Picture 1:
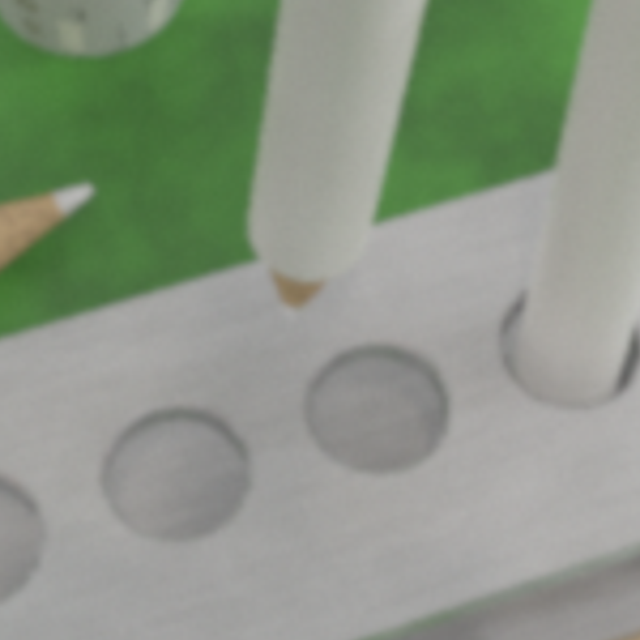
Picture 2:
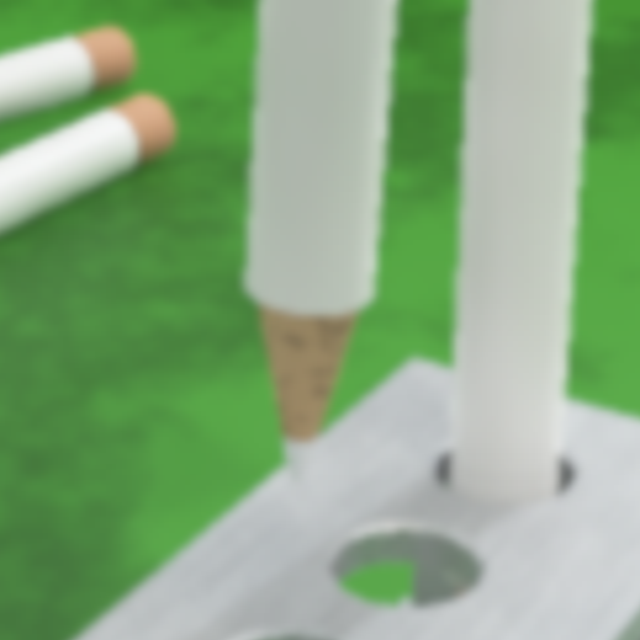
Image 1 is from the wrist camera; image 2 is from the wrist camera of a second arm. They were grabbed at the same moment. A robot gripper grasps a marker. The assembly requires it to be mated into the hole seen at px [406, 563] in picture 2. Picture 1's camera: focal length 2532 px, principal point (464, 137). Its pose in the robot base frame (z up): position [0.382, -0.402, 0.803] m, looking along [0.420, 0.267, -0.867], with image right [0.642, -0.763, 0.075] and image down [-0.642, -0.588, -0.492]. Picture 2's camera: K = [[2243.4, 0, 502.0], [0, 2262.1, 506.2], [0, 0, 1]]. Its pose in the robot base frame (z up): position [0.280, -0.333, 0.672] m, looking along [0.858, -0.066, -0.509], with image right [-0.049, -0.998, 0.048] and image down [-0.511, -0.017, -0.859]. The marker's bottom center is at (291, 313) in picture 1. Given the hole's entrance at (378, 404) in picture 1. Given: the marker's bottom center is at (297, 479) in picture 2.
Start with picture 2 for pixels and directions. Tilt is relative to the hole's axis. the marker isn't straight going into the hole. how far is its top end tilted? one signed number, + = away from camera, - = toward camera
+2°
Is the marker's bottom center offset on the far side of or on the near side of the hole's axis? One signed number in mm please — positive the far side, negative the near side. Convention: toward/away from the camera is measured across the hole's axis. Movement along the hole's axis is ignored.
-2
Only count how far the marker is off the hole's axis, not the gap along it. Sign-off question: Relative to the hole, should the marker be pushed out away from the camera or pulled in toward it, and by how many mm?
Out away from the camera, 2 mm
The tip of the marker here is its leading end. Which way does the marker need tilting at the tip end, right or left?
Right
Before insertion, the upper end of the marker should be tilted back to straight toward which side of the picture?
Left
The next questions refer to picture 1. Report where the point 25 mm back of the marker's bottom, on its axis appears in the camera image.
(313, 203)
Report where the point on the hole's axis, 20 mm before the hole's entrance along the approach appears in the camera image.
(387, 325)
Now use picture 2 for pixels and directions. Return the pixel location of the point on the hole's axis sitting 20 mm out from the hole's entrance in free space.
(411, 387)
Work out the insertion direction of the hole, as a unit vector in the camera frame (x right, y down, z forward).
[-0.05, 0.86, 0.51]
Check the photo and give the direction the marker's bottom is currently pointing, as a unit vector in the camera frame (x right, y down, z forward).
[-0.10, 0.88, 0.47]
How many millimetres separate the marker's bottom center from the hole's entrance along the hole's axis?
11 mm
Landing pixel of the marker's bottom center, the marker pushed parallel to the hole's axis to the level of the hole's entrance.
(297, 573)
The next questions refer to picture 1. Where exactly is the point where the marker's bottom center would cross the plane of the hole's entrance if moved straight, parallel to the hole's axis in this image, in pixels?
(289, 356)
